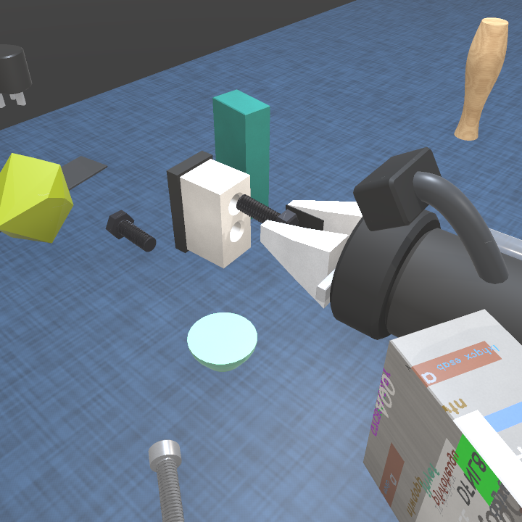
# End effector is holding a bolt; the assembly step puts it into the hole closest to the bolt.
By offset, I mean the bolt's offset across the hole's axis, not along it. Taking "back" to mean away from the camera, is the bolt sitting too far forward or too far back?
too far back
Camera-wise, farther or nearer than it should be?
Farther
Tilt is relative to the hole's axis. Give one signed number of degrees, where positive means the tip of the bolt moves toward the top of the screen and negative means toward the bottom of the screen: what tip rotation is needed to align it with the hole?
-5
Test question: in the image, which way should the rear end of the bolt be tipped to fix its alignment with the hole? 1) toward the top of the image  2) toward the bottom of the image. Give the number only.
1
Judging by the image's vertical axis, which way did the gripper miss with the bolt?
Up
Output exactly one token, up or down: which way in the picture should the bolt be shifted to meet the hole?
down
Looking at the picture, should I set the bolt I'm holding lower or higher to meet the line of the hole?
lower
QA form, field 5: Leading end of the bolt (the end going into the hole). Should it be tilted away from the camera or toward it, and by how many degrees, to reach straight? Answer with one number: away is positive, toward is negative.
6°
